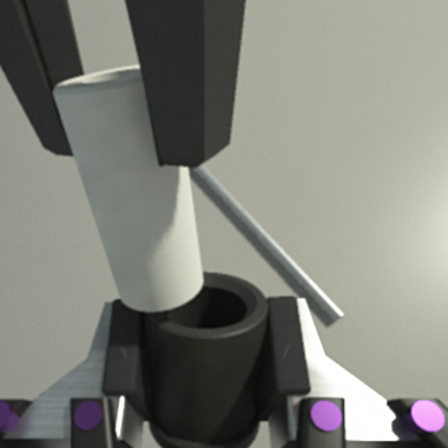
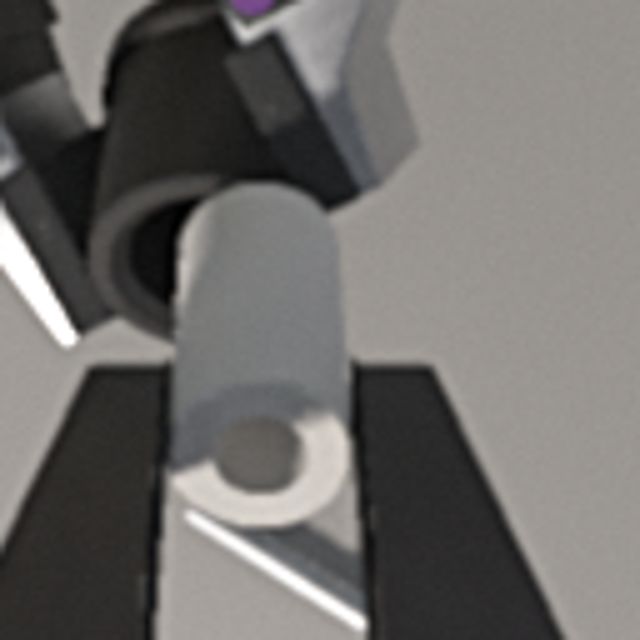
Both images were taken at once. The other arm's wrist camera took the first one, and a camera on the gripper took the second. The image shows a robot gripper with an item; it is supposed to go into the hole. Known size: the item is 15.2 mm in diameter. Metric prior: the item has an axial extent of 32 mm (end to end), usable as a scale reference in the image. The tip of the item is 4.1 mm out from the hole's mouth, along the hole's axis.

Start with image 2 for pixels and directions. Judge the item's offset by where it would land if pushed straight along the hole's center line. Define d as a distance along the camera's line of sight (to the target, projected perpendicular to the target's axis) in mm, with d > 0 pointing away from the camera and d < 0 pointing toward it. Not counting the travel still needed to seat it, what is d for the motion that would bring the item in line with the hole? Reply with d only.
6.1
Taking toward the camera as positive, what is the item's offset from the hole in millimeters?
6.1 mm
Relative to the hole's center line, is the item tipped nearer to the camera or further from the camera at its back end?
Nearer
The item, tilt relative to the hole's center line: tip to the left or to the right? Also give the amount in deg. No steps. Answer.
1° left
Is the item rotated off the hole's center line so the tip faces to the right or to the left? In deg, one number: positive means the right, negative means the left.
-1
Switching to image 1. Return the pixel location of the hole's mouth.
[205, 299]
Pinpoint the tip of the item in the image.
[160, 283]
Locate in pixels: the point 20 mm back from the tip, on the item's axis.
[135, 171]
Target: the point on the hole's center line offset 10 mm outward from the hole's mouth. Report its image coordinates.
[206, 249]
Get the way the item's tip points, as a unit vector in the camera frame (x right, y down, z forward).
[0.14, 0.76, 0.64]
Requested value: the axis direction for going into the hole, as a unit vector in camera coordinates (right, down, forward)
[0.02, 0.84, 0.55]
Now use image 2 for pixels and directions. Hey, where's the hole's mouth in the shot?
[203, 267]
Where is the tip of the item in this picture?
[260, 253]
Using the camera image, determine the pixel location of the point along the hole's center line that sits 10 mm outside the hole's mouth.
[198, 337]
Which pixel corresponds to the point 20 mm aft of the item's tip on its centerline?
[260, 373]
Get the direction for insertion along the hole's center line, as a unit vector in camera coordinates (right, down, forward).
[0.03, -0.63, 0.77]
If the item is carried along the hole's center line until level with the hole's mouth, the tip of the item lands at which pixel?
[261, 225]
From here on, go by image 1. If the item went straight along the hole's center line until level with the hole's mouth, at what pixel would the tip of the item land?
[161, 303]
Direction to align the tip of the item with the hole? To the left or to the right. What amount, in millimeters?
8.1 mm right
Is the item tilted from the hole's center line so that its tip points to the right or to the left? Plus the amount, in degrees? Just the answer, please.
7° right
